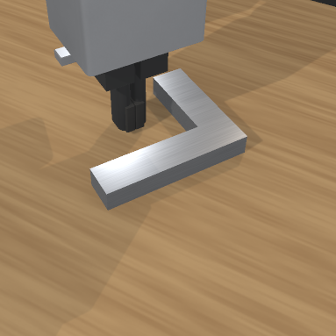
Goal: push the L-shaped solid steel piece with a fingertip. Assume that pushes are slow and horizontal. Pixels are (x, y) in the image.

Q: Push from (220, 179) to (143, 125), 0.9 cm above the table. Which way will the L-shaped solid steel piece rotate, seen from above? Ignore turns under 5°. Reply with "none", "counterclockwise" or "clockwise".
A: clockwise
